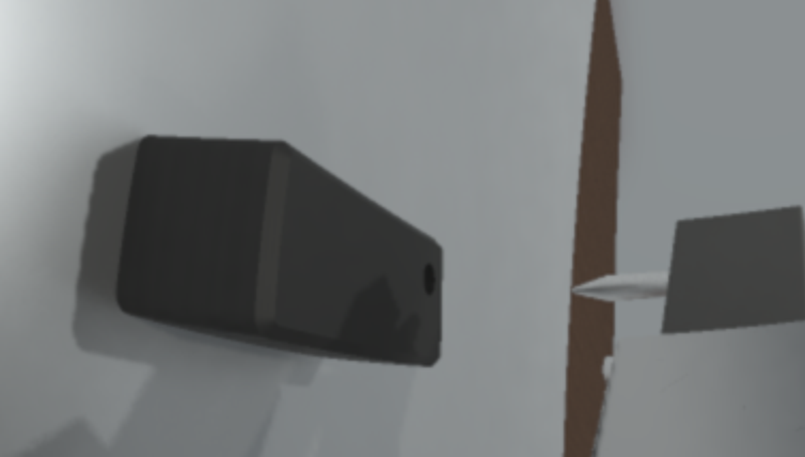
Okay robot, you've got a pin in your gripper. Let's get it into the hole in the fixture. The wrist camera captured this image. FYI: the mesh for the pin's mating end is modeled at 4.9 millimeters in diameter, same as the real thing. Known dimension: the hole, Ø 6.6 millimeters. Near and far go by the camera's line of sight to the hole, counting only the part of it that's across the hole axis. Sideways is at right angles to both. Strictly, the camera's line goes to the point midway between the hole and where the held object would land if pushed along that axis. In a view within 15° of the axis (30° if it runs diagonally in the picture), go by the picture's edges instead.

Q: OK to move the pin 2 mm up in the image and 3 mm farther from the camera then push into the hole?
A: Not yet. That move goes the wrong way. Swing the pin's tail end 2.4 deg down in the image and 9.7 deg farther from the camera, pivoting on its leading end. Move the pin 2 mm up in the image and 3 mm closer to the camera. Then push it straight in.
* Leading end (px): [572, 290]
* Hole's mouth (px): [429, 279]
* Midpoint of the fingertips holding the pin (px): [749, 258]
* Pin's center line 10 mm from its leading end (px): [621, 287]
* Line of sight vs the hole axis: 69.1 deg
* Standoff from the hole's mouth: 28 mm
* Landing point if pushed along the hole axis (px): [434, 288]
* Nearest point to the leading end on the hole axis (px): [569, 281]
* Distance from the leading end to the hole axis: 3 mm
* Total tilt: 10.0 deg
